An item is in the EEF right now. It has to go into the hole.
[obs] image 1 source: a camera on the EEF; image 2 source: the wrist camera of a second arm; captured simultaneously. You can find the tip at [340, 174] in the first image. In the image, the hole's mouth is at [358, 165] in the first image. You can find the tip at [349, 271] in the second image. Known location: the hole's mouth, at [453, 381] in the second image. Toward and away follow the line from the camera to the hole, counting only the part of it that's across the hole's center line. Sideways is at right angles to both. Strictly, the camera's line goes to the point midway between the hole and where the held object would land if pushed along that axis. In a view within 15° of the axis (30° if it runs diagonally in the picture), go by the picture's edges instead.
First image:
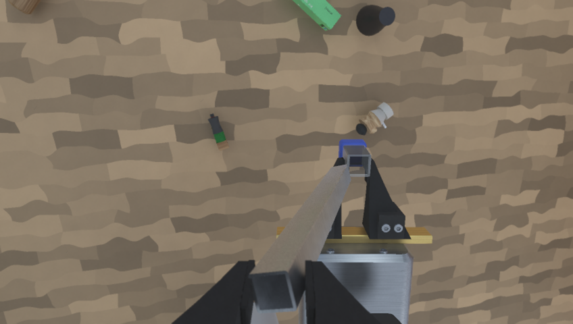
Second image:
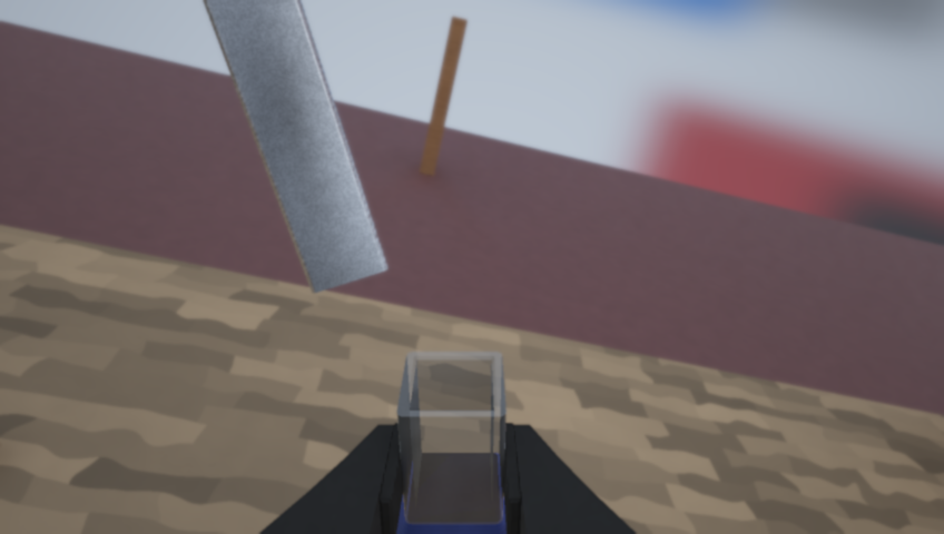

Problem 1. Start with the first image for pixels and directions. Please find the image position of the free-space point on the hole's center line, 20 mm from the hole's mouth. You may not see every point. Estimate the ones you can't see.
[365, 177]
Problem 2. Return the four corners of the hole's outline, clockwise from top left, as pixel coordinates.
[350, 156], [368, 156], [367, 174], [349, 174]
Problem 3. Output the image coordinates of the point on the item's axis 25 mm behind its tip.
[335, 184]
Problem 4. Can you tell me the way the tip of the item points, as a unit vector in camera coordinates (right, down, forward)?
[0.26, -0.17, 0.95]
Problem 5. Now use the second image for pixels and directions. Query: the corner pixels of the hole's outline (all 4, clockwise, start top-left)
[416, 357], [491, 357], [494, 408], [409, 408]
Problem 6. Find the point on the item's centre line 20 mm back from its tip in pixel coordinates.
[298, 123]
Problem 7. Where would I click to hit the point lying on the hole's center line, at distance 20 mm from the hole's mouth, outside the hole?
[450, 258]
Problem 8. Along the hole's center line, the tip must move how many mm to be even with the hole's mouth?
18 mm
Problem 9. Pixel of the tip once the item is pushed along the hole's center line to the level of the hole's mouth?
[361, 376]
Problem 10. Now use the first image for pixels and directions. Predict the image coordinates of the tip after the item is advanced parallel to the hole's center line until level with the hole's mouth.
[337, 163]
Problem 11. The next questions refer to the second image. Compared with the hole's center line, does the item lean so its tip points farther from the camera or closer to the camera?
closer
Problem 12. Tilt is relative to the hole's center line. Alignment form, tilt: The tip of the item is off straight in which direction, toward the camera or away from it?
The tip is off straight by 10.6° toward the camera.
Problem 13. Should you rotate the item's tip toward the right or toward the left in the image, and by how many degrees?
Toward the left, 13.3°
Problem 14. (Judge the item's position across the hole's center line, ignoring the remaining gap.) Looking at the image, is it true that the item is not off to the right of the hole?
Yes
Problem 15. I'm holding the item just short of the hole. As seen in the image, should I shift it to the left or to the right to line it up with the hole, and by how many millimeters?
To the right, 13 mm
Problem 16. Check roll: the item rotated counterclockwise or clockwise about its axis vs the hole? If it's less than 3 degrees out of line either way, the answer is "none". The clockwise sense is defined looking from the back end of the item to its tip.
counterclockwise
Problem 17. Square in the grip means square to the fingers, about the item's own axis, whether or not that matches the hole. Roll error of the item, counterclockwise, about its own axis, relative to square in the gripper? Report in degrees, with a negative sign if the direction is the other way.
13.5
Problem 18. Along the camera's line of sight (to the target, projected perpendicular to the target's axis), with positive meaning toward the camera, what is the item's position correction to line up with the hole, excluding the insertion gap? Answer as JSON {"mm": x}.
{"mm": 3}
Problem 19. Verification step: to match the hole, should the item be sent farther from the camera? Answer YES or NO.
NO
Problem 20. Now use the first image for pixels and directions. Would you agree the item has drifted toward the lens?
Yes
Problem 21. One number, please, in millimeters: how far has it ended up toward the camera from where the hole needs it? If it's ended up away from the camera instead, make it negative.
+7 mm
